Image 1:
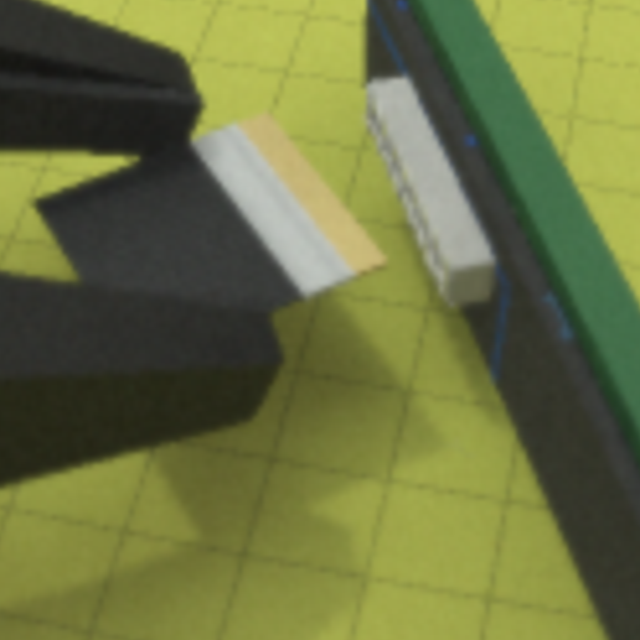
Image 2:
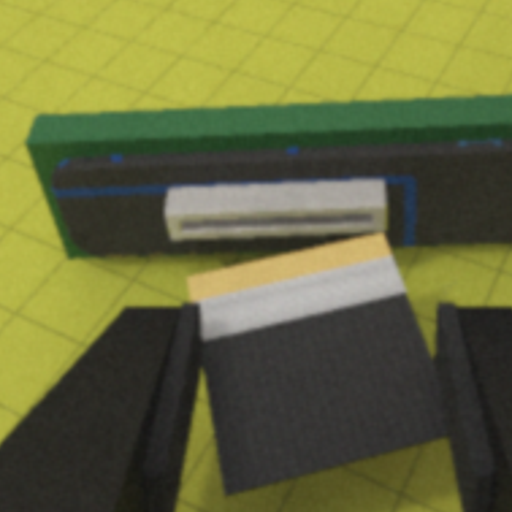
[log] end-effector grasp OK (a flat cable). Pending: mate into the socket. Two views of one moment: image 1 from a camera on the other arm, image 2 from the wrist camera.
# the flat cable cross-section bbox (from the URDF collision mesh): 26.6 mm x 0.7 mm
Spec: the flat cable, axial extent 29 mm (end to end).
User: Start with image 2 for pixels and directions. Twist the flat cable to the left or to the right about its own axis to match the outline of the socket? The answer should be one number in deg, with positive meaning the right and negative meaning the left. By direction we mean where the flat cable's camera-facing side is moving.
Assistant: -1

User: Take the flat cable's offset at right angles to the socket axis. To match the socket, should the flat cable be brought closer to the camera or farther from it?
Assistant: Farther

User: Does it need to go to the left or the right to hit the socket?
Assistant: left

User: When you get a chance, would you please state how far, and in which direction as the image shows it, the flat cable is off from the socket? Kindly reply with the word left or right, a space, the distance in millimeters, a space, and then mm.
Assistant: right 1.6 mm

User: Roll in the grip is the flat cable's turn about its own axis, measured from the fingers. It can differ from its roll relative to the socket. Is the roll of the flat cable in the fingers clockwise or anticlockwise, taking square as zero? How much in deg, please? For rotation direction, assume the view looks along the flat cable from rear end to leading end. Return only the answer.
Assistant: anticlockwise, 2°
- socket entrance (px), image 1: (404, 190)
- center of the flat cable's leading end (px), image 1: (325, 185)
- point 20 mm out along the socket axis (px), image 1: (232, 219)
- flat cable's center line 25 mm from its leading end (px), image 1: (117, 266)
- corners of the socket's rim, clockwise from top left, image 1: (369, 105), (443, 269), (442, 283), (369, 118)
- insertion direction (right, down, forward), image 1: [0.96, -0.18, 0.23]
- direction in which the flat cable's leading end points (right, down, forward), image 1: [0.86, -0.36, 0.37]
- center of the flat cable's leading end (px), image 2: (286, 256)
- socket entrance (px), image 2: (276, 223)
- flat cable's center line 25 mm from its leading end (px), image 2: (335, 428)
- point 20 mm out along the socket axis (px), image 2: (270, 342)
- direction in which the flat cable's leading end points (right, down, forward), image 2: [-0.24, -0.63, 0.74]
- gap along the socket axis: 10.0 mm
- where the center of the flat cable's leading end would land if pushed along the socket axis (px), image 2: (288, 200)
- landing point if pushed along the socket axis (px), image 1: (412, 171)
